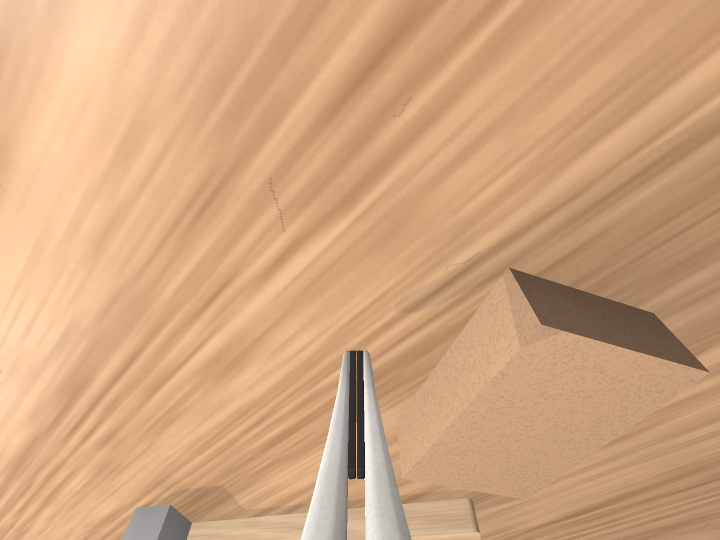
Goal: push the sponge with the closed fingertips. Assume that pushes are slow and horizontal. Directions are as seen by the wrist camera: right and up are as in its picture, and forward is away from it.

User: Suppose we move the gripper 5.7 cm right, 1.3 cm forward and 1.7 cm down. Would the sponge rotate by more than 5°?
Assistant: No

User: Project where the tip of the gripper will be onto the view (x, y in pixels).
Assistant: (495, 388)

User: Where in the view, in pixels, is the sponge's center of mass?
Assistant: (519, 401)

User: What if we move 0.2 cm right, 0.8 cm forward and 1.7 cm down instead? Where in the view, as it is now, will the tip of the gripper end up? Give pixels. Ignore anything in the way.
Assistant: (361, 392)
